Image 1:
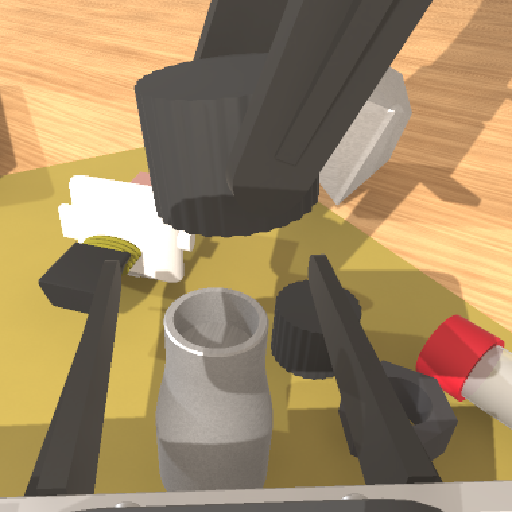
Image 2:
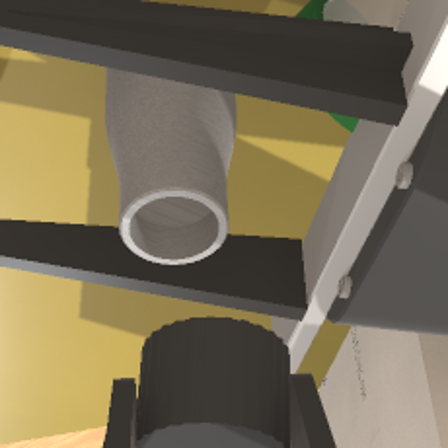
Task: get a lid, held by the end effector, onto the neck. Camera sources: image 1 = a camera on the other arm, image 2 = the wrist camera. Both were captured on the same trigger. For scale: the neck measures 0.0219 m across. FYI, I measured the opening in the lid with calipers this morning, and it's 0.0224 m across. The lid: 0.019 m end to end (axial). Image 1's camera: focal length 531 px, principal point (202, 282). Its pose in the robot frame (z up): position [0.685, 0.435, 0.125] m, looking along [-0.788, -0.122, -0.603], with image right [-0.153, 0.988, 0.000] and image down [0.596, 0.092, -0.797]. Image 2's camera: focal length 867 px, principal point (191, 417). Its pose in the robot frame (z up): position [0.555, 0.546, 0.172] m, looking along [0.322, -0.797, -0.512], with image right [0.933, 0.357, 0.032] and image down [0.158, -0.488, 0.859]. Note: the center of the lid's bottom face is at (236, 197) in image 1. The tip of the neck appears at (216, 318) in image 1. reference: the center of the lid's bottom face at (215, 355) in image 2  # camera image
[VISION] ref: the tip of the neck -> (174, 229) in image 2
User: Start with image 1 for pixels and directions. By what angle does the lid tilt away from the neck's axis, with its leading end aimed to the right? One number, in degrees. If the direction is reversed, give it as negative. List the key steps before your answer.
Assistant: Leading end at (236, 197)
10 mm back along its center line: (230, 137)
If it were straight, that would be at (238, 138)
The difference has a component of 7.6 px to the left
At about 6.56 px/mm, that's 7.6 / 6.56 = 1.2 mm
Its back end leans asin(1.2 / 10) = 7° that way, so its leading end points to the right
So: 7

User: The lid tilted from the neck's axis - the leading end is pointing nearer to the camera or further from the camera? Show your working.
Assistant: If it were straight, the lid would be seen about 62° from end-on
It's seen about 65° from end-on
Its back end leans 65 - 62 = 3° further from the camera, so its leading end points nearer to the camera
So: nearer

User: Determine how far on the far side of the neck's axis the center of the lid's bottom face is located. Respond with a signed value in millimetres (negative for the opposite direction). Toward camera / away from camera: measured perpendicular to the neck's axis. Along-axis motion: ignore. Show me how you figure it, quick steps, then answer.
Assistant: Image 1: leading end at (236, 197), neck at (216, 318)
Image 2: leading end at (215, 355), neck at (174, 229)
Let g be the gap along the axis, d the offset away from image 1's camera, and s the offset to the right in image 1
s ≈ 2.9 mm
In image 1 it looks 19.8 mm out along the axis: 0.76 g + 0.65 d - 0.01 s = 19.8
In image 2 it looks 6.8 mm across the axis (right is positive): -0.96 d + 0.26 s = 6.8
Solving: g = 31.5 mm, d = -6.3 mm
So: -6.3

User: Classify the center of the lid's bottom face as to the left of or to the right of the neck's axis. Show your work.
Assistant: Leading end at (236, 197), neck at (216, 318)
Gap along the axis ≈ 31.6 mm
Pushed straight on, it lands at (229, 339)
Its miss has a component of 14.4 px to the right
Scale that way ≈ 4.9 px/mm
Offset = 14.4 / 4.9 = 2.9 mm
So: right

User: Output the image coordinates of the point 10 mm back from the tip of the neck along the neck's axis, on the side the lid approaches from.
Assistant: (217, 279)

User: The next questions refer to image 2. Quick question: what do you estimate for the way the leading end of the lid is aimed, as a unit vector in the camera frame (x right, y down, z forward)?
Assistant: [0.05, -0.90, 0.42]

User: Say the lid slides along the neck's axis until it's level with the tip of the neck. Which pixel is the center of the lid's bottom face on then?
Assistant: (208, 224)

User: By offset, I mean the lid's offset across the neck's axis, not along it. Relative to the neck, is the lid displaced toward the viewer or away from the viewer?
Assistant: Toward the viewer

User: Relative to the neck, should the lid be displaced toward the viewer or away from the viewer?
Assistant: Away from the viewer

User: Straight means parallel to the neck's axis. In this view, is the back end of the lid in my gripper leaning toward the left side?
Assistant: Yes

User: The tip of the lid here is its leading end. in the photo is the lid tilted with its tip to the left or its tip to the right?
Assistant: right
